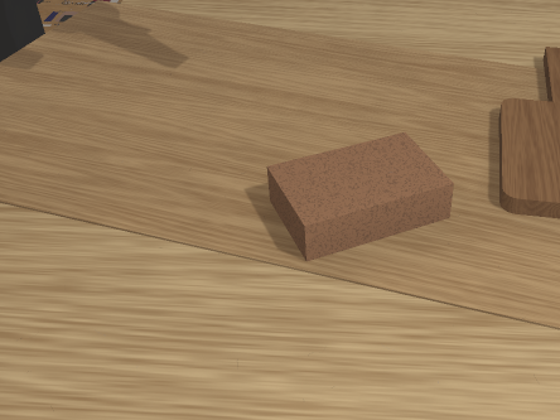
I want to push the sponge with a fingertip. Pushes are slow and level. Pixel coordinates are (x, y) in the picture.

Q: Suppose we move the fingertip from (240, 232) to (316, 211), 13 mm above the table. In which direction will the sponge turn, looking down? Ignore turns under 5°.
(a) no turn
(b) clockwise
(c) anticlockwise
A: a
